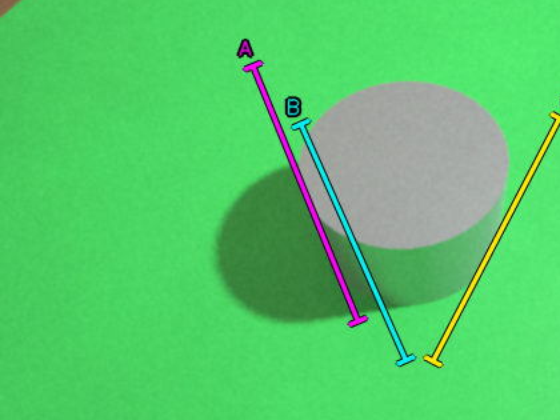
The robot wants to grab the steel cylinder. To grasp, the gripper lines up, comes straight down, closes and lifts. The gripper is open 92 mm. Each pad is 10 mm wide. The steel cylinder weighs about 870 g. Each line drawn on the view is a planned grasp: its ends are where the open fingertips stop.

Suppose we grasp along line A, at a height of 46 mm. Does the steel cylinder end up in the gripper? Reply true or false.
false
